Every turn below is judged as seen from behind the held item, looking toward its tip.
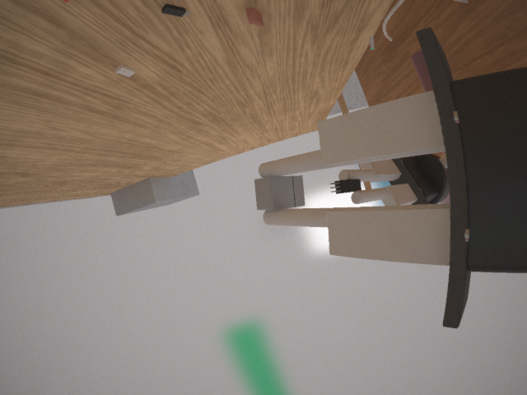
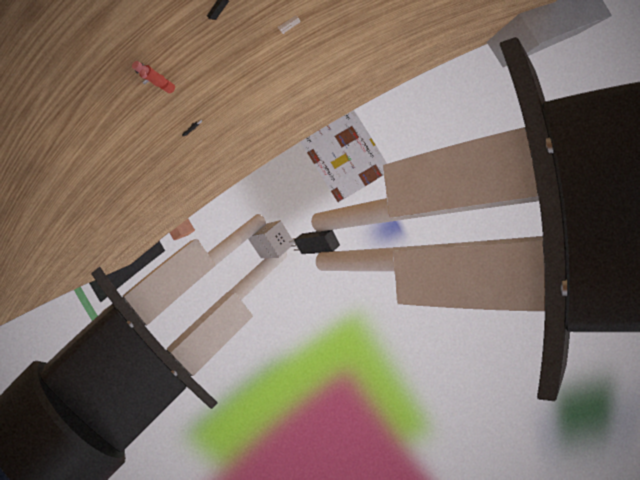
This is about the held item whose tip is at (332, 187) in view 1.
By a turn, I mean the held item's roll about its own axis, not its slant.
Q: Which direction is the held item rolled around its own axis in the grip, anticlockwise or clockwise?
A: Anticlockwise
